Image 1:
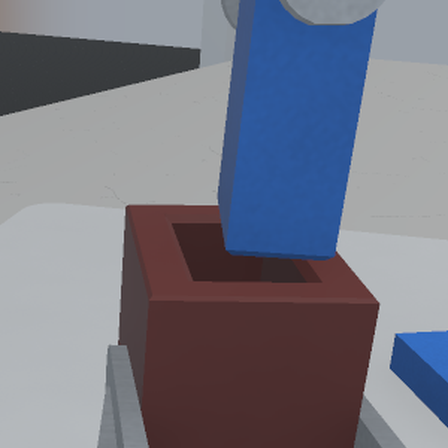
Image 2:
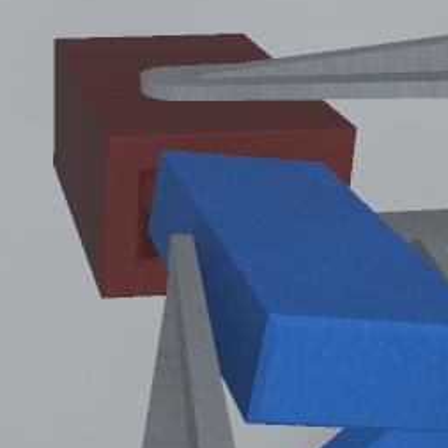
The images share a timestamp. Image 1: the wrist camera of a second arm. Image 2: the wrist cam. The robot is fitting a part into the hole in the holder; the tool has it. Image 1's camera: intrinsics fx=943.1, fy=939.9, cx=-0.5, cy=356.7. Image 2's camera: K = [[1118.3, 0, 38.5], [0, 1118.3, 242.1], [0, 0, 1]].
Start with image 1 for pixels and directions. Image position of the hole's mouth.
(235, 244)
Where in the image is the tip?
(269, 230)
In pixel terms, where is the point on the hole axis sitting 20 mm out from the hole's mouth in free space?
(254, 62)
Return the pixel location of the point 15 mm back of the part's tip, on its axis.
(288, 93)
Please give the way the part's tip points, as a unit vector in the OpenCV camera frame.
[-0.01, 0.91, 0.42]
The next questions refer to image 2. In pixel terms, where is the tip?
(233, 194)
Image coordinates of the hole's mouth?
(227, 216)
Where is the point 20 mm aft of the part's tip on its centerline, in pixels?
(280, 257)
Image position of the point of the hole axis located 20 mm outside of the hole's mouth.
(273, 282)
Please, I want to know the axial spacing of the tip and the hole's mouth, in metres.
0.0018
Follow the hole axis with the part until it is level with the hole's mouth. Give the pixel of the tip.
(229, 189)
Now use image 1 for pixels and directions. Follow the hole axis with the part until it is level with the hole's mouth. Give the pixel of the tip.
(267, 245)
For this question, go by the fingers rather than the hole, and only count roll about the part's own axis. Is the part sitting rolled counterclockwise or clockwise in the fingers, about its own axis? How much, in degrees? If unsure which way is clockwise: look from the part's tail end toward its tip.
6° clockwise
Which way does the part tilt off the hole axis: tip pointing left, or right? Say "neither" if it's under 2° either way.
neither
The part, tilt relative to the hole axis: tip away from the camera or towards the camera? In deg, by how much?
1° towards
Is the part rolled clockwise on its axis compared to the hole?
yes
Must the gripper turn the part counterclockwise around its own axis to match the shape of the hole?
yes
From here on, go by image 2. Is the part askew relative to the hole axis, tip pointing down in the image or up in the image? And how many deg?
1° down
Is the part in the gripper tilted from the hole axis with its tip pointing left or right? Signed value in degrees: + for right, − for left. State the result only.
1
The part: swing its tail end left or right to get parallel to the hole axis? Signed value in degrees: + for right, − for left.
1
